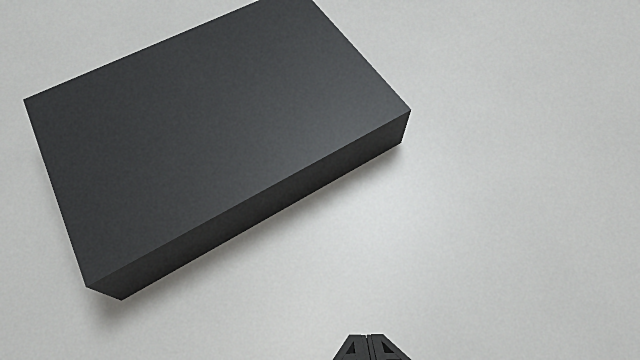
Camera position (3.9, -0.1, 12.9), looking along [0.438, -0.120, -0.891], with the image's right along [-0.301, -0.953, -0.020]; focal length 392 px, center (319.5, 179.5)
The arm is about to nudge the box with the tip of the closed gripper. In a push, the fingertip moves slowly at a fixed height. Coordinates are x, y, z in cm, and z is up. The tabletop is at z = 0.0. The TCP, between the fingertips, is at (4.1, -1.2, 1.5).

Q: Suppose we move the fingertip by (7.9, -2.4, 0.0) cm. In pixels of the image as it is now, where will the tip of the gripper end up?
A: (350, 105)

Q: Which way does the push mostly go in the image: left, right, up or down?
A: up

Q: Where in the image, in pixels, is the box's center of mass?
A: (220, 122)

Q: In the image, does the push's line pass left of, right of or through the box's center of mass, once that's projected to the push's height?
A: Right of it

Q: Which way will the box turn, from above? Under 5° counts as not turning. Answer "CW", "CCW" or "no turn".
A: CCW
